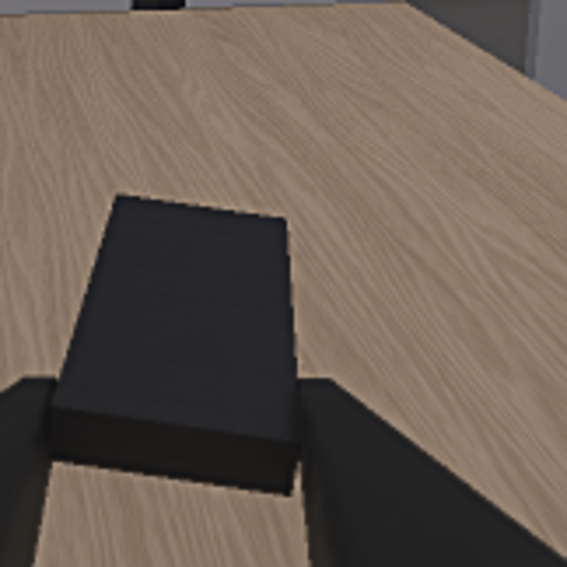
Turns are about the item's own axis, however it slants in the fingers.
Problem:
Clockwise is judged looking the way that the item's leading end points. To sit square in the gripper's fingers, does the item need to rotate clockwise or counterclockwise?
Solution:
counterclockwise
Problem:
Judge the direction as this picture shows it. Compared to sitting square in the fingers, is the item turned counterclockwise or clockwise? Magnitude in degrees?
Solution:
8.2 degrees clockwise
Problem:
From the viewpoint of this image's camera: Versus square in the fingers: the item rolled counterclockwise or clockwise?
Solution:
clockwise
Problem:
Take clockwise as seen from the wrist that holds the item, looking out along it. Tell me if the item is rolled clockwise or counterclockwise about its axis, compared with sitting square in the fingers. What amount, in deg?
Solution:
8.2 degrees clockwise
